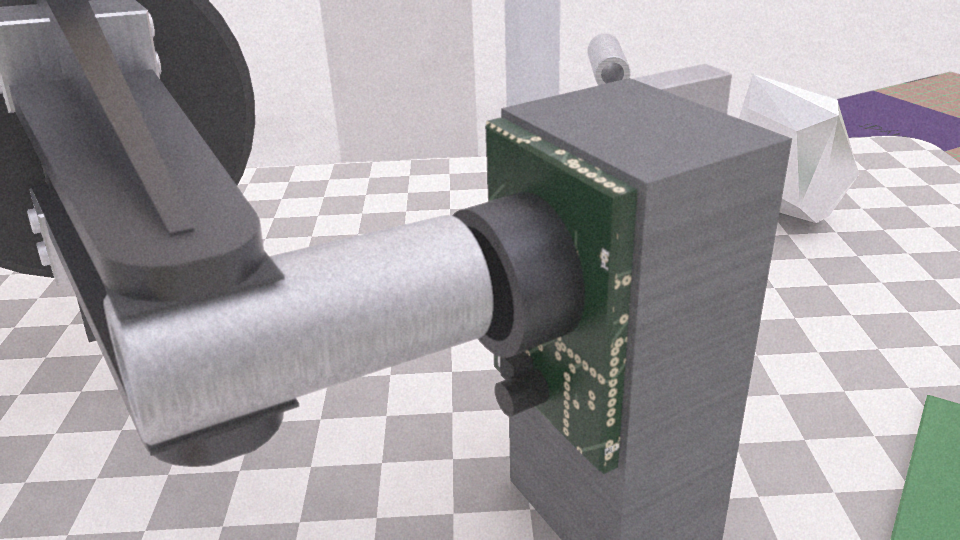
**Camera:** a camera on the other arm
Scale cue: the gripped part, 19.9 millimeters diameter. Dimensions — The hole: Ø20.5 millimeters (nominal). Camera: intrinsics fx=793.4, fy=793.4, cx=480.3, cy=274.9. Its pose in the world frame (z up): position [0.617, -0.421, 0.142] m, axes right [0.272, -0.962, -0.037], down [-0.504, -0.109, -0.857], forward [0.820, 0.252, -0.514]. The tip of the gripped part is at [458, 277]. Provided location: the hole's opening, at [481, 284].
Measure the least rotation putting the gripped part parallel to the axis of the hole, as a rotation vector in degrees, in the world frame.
[-3, -3, -1]

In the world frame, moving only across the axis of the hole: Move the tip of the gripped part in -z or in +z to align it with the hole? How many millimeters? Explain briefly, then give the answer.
Move down in the image ≈ 2.2 mm, along [-0.39, -0.41, -0.82]
Move away from the camera ≈ 9.5 mm, along [0.57, 0.59, -0.57]
z: 2.2 × -0.82 + 9.5 × -0.57 = -7.2 mm
=> -z, 7.2 mm

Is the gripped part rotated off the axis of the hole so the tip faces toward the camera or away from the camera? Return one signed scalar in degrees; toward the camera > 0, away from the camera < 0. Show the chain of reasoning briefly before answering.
Tip at [458, 277]
30 mm back along its center line: [269, 330]
If it were straight, that would be at [270, 339]
The difference has a component of 2.0 px toward the camera
At about 1.21 px/mm, that's 2.0 / 1.21 = 1.7 mm
Its tail end leans asin(1.7 / 30) = 3° that way, so its tip points away from the camera
=> -3

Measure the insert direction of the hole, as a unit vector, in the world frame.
[0.72, -0.69, 0.00]

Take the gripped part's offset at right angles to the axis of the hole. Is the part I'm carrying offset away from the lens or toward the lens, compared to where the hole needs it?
It's offset toward the lens.
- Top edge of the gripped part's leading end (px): [440, 216]
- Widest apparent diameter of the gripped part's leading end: 128 px
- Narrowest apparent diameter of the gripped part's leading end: 56 px
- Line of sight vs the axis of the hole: 65 degrees
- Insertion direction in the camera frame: [0.86, -0.29, 0.42]
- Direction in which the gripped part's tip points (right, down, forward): [0.85, -0.24, 0.47]
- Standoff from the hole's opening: 7.8 mm
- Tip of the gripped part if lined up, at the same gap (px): [441, 298]
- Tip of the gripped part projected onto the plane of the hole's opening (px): [501, 263]
